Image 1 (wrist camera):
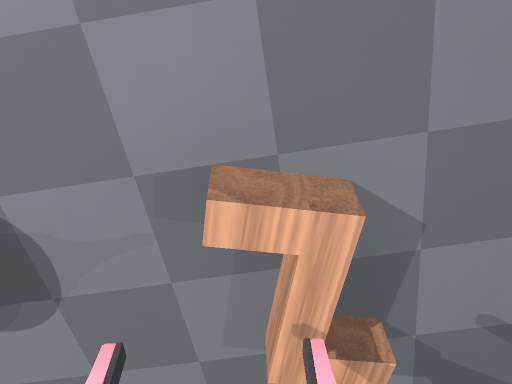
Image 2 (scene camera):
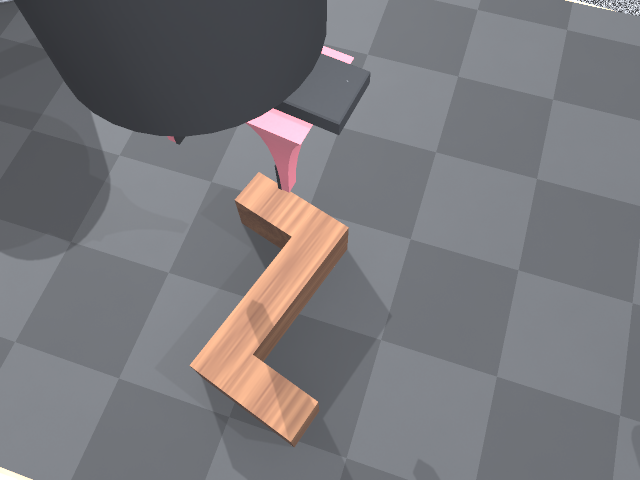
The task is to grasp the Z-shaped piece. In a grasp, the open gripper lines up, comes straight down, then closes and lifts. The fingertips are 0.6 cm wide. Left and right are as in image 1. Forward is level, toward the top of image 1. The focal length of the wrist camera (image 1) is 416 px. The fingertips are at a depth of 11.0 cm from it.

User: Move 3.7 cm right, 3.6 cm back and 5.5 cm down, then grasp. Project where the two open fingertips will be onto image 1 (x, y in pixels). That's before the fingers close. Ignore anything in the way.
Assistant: (258, 295) and (369, 292)

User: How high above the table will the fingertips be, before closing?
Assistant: 1.1 cm

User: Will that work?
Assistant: Yes.
